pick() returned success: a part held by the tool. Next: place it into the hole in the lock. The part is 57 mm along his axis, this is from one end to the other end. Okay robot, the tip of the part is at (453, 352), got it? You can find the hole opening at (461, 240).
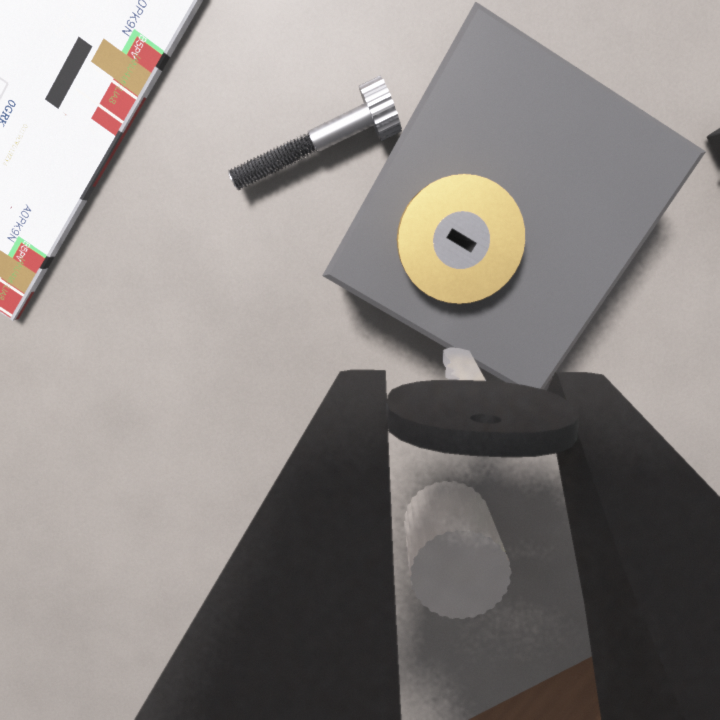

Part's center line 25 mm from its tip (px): (464, 380)
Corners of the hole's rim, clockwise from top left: (452, 227), (477, 243), (471, 252), (446, 237)
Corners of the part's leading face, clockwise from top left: (449, 347), (458, 347), (457, 357), (449, 357)
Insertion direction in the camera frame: [0.02, -0.23, 0.97]
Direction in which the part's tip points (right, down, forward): [0.08, -0.21, 0.98]
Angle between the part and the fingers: 39°
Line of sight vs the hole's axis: 9°
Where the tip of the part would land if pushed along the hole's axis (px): (452, 349)
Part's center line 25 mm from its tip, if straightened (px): (472, 384)
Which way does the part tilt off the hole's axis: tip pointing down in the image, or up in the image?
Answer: Down
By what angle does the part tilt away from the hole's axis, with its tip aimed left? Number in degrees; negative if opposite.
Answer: -3
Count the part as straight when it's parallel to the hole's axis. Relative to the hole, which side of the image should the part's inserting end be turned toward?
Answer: Left
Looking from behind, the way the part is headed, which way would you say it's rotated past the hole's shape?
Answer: Counterclockwise.
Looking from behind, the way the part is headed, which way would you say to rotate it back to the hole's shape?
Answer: Clockwise.
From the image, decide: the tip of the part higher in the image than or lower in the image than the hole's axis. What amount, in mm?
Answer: 24 mm lower
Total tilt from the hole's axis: 4°
